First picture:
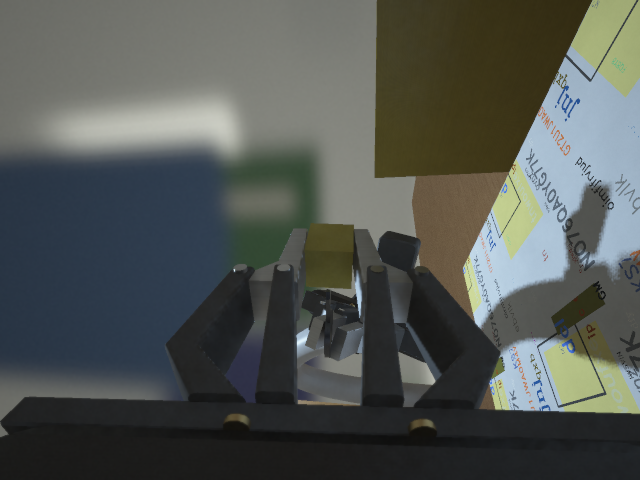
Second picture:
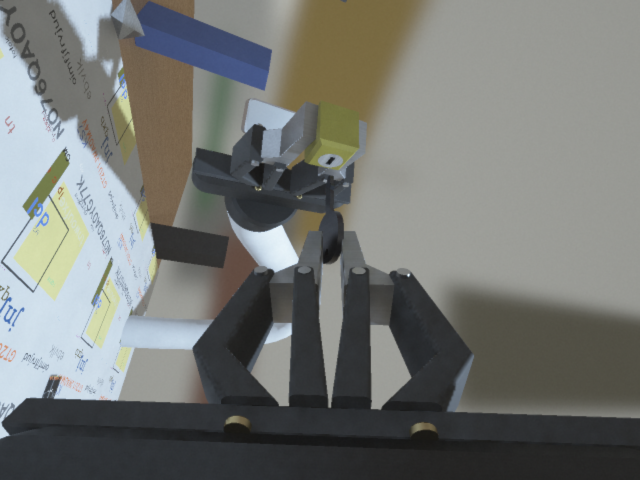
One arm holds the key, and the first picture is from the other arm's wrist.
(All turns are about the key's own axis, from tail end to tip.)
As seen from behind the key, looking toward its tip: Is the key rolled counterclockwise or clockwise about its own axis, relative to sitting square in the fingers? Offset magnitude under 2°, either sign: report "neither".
clockwise
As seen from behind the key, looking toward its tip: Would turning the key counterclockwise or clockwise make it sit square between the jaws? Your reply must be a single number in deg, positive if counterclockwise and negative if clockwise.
+23.9
